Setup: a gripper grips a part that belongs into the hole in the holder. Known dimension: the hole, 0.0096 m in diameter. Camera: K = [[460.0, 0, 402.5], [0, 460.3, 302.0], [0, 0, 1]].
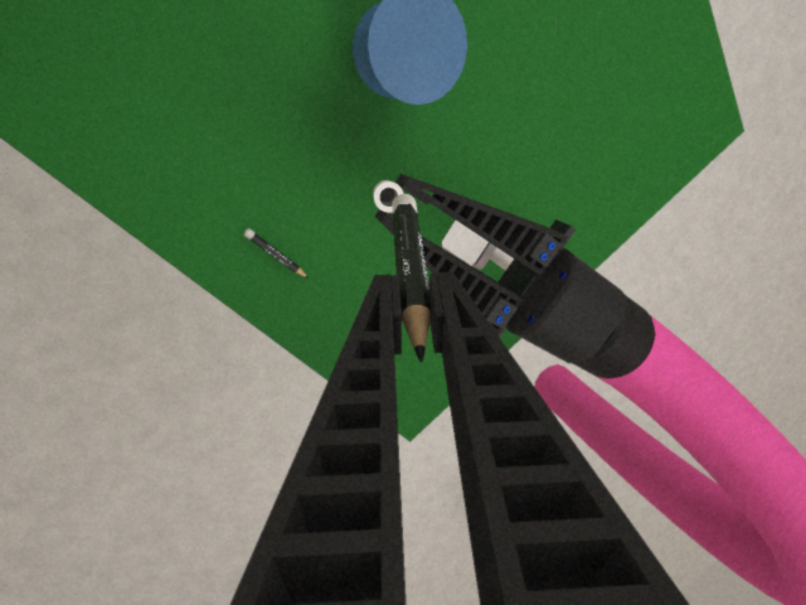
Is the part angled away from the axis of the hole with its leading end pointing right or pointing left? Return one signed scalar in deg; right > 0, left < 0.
1

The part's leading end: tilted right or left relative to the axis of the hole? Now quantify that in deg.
Right, 1°

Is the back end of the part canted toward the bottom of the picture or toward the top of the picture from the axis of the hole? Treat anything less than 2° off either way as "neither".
Down

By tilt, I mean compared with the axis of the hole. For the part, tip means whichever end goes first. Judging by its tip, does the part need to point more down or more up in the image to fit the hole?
down
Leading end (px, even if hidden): (403, 203)
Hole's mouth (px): (388, 197)
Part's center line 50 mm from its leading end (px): (411, 277)
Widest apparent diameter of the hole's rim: 19 px
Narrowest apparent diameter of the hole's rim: 19 px
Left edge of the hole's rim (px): (379, 197)
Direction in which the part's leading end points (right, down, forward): [-0.05, -0.61, 0.79]

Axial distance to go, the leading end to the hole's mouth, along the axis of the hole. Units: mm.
Hard to tell from nearly end-on: probably 47 to 72 mm. A side view would help.
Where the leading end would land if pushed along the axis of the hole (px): (395, 196)
